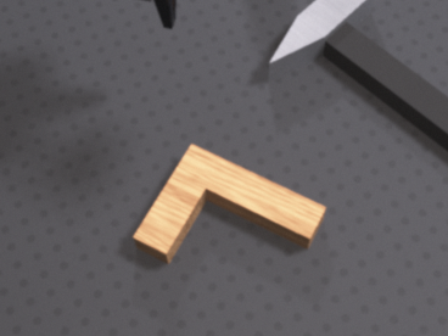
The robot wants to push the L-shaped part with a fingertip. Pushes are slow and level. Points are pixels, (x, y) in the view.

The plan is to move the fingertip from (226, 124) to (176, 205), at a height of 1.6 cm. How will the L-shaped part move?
It slides, and turns counterclockwise by about 35° (seen from above).
